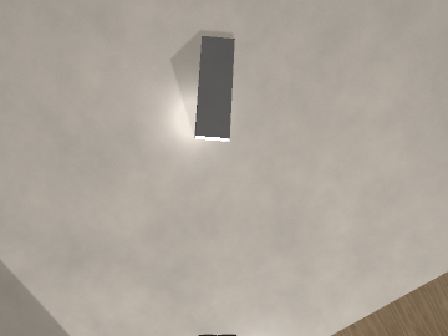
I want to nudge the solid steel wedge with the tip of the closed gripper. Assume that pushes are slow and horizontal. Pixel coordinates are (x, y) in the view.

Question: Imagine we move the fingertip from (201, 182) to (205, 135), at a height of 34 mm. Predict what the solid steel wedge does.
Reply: It slides along with almost no turn.
